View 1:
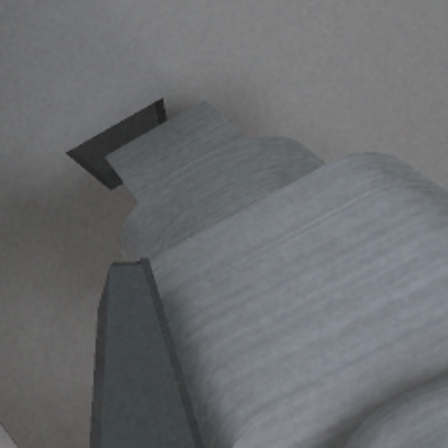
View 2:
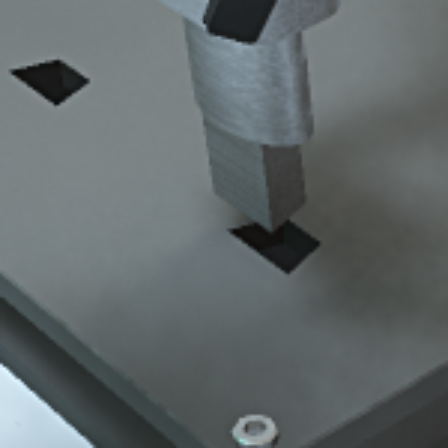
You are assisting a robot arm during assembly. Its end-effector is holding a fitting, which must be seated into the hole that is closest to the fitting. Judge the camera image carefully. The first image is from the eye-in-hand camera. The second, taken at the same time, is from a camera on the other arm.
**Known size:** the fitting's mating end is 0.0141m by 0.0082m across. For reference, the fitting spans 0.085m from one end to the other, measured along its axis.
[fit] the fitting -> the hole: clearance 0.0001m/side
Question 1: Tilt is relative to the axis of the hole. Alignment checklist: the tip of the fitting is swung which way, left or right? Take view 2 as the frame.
right
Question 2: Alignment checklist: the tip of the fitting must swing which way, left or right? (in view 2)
left
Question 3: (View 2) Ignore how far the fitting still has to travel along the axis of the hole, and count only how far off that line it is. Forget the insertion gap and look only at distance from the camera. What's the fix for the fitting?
Move it toward the camera.
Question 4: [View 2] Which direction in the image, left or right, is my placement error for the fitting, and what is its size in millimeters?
Left, 1.7 mm
